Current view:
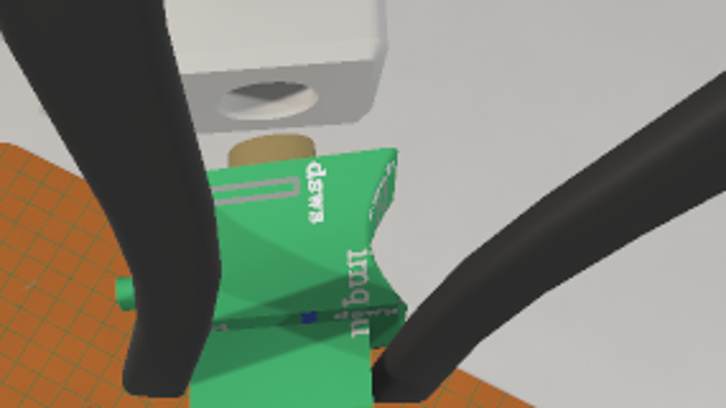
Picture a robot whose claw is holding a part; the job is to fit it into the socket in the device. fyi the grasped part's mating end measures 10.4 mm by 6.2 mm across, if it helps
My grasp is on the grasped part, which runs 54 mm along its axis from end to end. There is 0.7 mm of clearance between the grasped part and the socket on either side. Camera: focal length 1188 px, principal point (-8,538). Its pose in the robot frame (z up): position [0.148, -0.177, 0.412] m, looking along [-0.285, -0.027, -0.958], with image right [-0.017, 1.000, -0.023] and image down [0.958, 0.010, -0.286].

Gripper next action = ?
Twist the part 7 degrees clockwise, as seen from its rear end. Shift the part 4.9 mm away from the camera. Then slide it straight in.
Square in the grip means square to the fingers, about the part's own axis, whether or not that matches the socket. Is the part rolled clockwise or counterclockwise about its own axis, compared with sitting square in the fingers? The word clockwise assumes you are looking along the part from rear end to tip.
Counterclockwise
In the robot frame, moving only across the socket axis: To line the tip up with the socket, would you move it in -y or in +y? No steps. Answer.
+y
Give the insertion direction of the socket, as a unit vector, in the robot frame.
[-1.00, 0.00, 0.09]
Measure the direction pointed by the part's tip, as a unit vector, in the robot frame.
[-1.00, -0.01, 0.10]
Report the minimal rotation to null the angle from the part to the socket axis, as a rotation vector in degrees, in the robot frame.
[0, 0, 0]
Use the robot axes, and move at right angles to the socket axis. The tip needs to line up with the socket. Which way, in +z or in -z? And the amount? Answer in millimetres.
-z, 4.9 mm
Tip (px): (270,147)
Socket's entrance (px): (266,101)
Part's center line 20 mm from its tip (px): (276,301)
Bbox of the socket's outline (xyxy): [219, 84, 313, 118]
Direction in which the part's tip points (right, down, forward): [0.01, -0.98, 0.19]
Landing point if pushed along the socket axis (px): (268,79)
